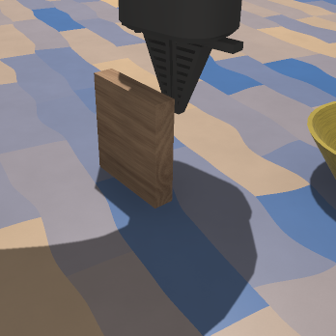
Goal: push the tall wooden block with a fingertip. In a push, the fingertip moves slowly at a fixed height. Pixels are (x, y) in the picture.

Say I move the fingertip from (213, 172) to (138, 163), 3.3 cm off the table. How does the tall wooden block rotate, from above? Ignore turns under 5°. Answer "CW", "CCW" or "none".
CW
